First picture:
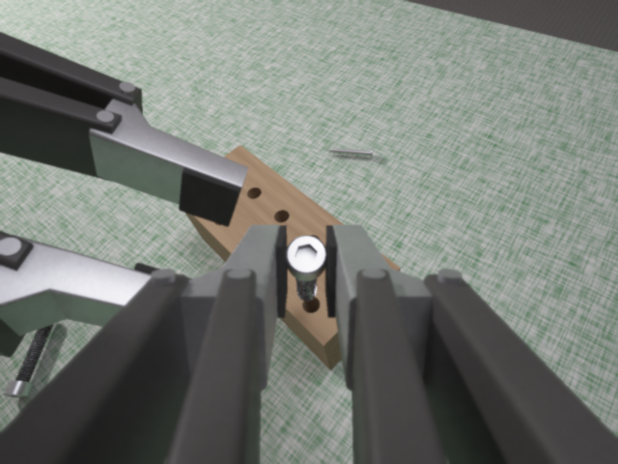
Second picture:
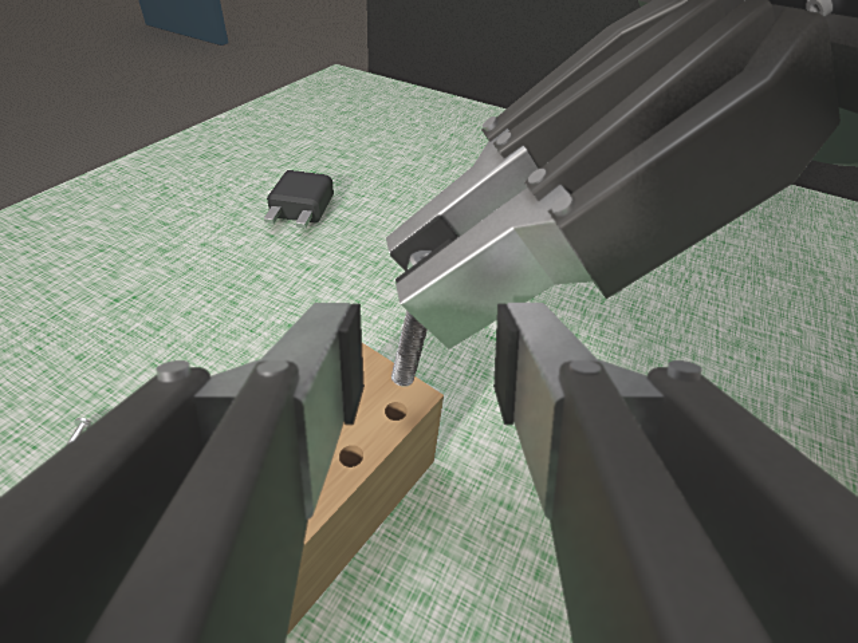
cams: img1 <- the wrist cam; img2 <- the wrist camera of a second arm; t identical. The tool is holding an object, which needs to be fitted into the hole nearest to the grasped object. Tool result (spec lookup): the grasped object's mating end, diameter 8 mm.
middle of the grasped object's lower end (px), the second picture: (402, 378)
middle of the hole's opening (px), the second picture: (395, 411)
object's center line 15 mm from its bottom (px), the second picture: (410, 345)
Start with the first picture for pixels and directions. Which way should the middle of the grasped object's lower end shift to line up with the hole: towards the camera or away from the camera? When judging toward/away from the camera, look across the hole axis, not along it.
away
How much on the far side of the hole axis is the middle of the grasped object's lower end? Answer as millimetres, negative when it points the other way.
-2
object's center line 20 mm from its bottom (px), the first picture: (306, 278)
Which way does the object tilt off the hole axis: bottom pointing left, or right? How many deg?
4 degrees left
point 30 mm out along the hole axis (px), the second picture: (397, 357)
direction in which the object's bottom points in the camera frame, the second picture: [-0.21, 0.79, 0.58]
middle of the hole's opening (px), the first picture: (311, 304)
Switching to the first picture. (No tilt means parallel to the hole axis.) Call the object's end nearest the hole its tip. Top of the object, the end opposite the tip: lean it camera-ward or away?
Away
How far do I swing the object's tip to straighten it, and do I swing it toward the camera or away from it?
11°, toward the camera
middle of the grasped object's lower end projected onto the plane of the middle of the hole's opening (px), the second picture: (400, 410)
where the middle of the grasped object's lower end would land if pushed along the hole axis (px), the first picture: (311, 308)
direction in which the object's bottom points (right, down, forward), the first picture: [0.00, 0.37, 0.93]
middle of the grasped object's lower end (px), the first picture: (306, 292)
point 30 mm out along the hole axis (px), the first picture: (303, 276)
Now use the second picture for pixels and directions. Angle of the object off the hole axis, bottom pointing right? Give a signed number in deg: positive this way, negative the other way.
-8
